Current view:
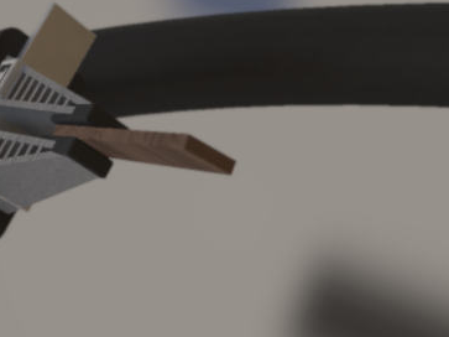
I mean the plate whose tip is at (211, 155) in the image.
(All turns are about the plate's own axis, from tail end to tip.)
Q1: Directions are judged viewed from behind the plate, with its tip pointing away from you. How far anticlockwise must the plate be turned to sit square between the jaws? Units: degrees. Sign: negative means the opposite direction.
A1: +7
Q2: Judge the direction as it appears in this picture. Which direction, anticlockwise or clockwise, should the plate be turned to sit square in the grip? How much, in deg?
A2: 7° clockwise
